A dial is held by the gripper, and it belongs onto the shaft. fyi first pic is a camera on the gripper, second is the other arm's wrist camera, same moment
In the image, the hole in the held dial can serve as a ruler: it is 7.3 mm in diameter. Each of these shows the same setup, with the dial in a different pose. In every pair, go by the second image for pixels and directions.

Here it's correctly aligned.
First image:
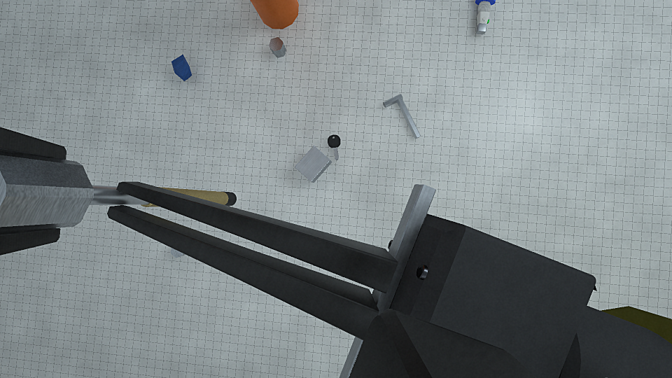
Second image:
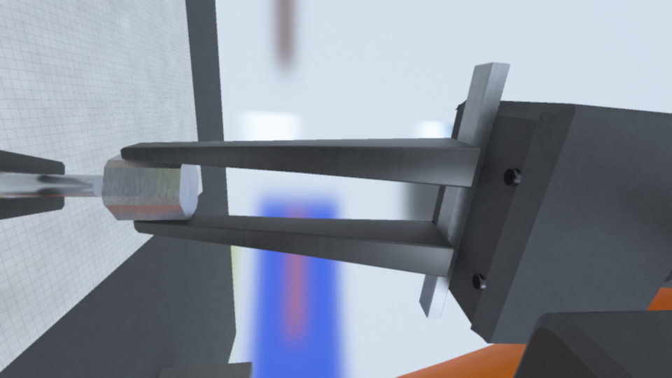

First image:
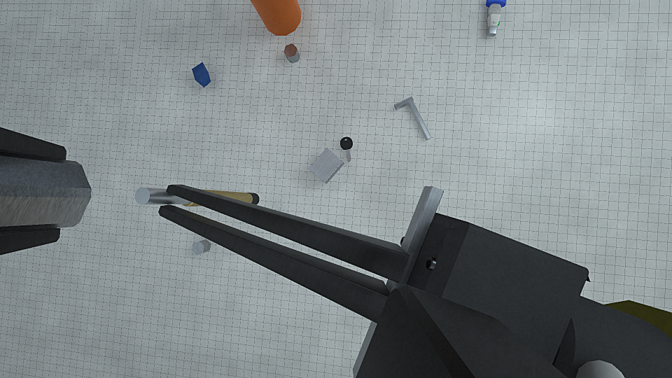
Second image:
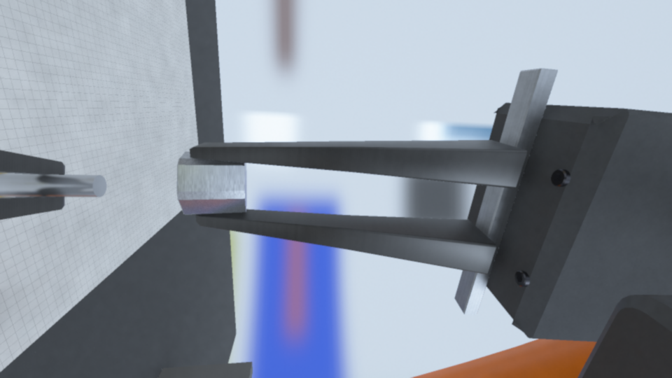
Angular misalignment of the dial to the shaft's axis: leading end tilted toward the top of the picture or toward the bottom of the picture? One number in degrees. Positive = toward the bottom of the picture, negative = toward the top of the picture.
1
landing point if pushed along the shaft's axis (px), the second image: (106, 181)

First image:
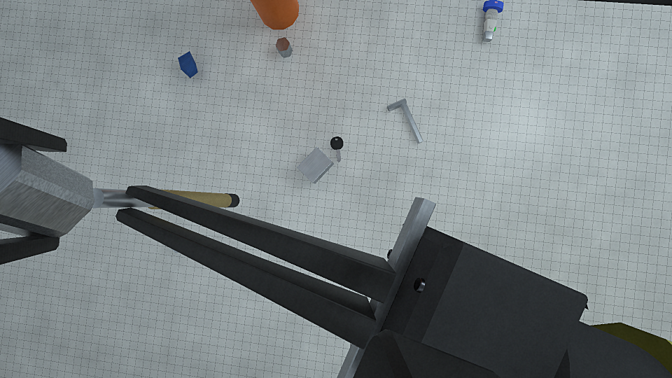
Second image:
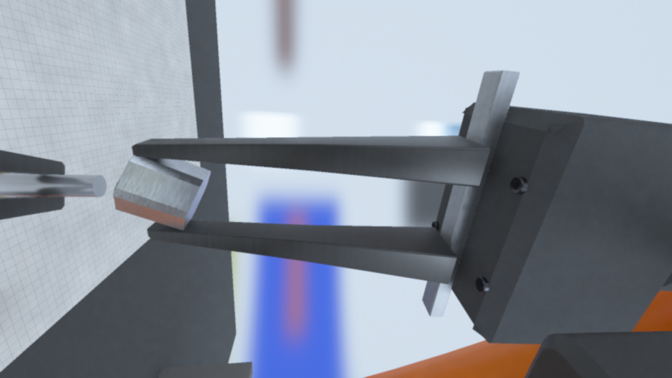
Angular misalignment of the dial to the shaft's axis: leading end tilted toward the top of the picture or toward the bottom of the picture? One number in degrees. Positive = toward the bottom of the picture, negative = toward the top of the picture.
-22
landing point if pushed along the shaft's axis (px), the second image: (99, 176)
